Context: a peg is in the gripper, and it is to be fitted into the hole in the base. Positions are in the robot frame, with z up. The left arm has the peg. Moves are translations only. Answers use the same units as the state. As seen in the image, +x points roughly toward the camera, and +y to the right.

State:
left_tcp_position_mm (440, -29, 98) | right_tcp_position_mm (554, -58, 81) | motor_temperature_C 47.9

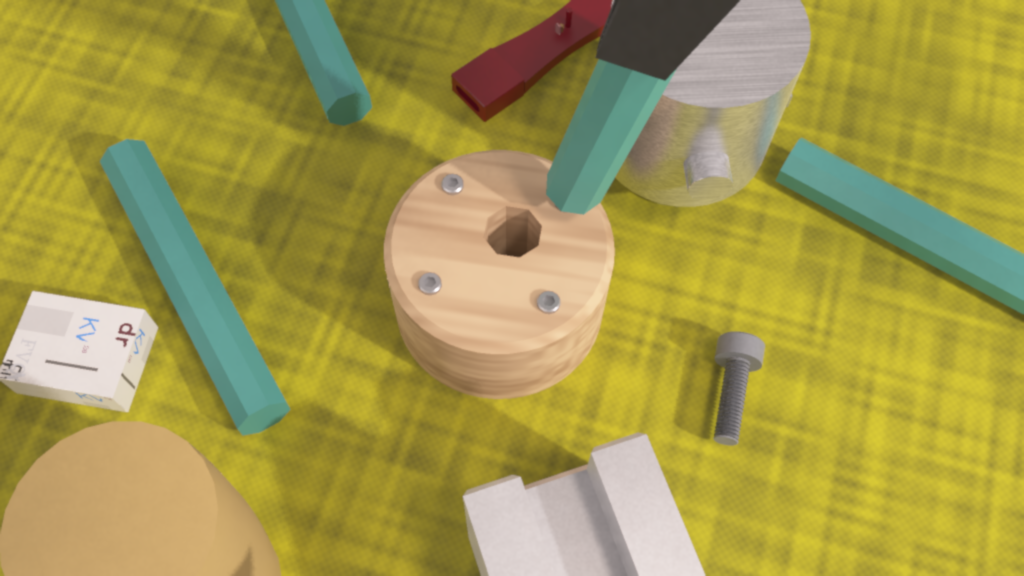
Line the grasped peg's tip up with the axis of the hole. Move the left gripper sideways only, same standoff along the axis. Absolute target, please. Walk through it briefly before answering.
Now at (440, -29, 98)
Move by (5, -14, 0)
x: 440 + 5 = 445
y: -29 - 14 = -43
z: 98 + 0 = 98
Answer: (445, -43, 98)
